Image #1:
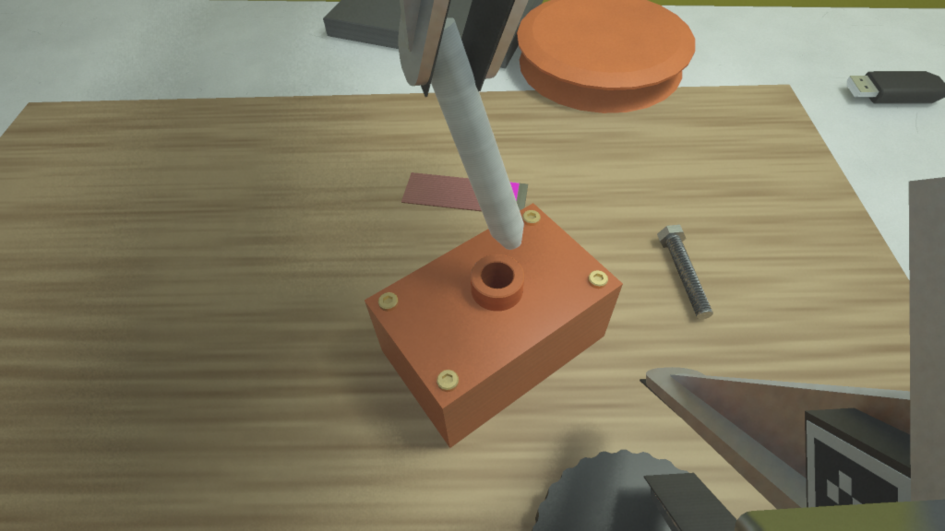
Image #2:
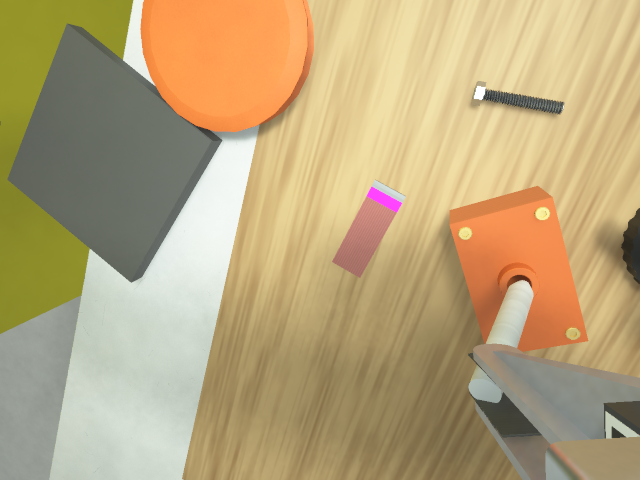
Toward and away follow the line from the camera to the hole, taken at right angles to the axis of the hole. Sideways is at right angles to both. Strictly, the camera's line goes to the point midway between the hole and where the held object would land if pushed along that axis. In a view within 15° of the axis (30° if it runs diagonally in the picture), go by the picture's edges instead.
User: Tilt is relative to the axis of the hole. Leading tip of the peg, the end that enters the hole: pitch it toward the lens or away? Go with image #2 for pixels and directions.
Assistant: Away

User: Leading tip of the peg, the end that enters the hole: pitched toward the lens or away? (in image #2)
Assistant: Toward the lens

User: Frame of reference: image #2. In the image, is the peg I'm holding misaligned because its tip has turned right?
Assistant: Yes

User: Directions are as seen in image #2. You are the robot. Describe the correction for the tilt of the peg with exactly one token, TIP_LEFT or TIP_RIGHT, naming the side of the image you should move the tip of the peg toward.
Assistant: TIP_LEFT

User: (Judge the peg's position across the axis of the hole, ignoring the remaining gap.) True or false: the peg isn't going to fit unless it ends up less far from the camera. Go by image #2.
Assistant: False

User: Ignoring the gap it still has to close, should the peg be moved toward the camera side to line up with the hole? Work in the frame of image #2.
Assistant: No

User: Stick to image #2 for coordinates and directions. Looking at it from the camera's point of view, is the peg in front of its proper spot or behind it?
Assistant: front
